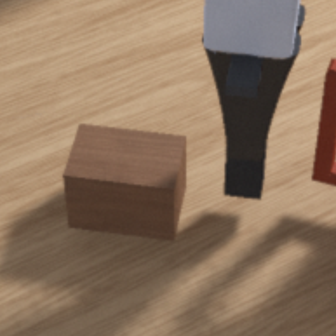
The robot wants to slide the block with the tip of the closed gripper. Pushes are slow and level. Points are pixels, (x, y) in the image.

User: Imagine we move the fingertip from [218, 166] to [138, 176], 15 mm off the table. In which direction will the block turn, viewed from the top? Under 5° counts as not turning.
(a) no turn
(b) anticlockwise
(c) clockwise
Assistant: b
